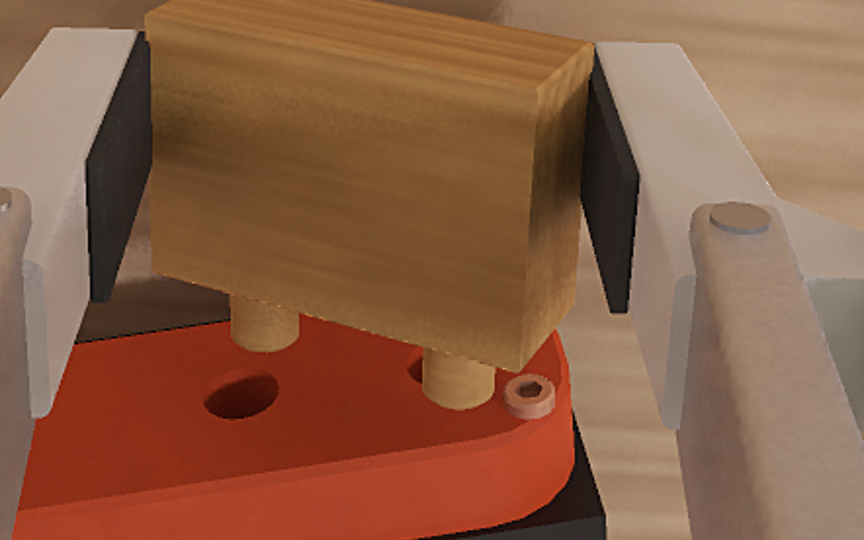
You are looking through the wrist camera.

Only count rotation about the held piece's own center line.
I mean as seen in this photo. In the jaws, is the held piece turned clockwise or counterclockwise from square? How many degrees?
Clockwise, 27 degrees
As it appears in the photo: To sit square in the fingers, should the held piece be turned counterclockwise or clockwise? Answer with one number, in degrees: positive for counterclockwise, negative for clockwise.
27
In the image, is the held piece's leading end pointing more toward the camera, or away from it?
Away
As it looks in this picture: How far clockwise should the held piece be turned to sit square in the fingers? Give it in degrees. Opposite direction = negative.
-27
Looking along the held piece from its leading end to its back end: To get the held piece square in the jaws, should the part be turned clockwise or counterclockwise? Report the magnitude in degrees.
Clockwise, 27 degrees
